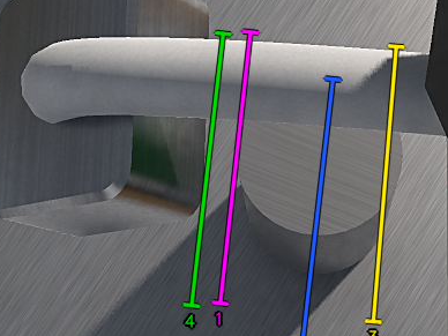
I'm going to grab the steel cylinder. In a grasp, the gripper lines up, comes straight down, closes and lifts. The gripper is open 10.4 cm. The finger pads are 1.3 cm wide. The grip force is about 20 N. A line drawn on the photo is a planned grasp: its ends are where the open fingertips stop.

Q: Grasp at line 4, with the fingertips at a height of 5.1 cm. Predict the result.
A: The fingers miss it, and close on air.
